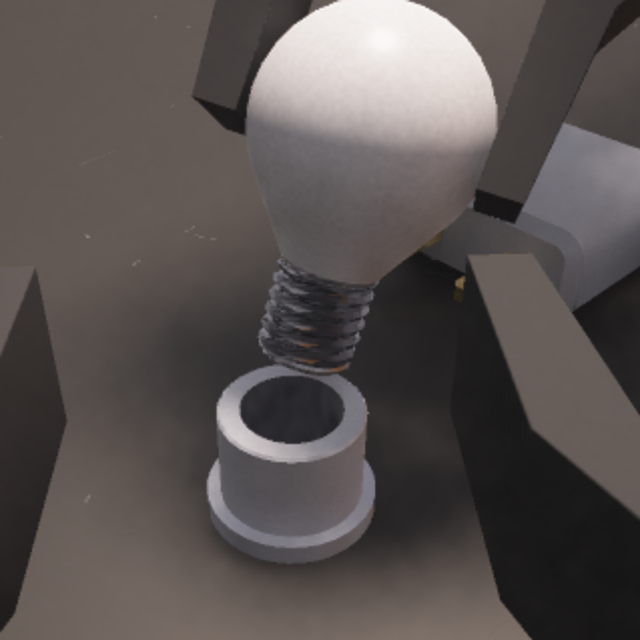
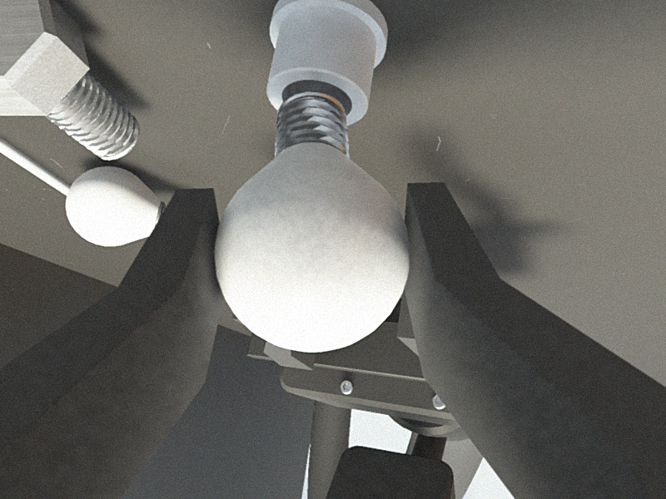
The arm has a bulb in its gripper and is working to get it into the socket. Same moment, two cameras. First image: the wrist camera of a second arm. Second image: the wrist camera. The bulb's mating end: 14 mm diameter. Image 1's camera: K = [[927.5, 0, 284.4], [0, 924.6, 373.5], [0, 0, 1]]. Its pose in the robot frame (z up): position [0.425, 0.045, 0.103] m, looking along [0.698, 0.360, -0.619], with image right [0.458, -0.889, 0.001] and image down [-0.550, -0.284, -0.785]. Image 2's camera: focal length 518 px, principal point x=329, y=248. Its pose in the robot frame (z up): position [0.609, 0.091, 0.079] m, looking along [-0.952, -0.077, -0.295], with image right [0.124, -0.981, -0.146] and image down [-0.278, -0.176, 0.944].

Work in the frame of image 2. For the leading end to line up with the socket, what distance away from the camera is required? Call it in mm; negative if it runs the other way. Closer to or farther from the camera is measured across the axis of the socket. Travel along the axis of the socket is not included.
+4.5
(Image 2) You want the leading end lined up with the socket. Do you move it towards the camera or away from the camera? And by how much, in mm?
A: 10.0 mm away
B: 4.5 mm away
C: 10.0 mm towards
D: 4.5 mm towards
B
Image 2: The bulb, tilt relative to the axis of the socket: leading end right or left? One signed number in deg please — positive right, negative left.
-7
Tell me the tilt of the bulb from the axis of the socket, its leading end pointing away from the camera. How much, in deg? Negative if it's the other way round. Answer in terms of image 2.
+17
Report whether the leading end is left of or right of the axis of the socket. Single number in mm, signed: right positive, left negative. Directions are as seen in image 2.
-0.5
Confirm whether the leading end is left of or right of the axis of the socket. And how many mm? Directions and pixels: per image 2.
Left, 0.5 mm
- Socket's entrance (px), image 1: x=291, y=408
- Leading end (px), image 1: x=303, y=353
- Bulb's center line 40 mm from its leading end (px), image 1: x=388, y=66
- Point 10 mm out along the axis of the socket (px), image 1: x=292, y=351
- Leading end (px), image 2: x=311, y=117
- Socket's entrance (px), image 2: x=316, y=101
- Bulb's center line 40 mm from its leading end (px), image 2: x=313, y=296
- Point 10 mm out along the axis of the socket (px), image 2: x=309, y=144
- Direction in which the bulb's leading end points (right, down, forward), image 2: [-0.03, -0.83, 0.55]
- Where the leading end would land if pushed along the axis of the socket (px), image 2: x=316, y=89
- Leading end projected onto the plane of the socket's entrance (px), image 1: x=302, y=389
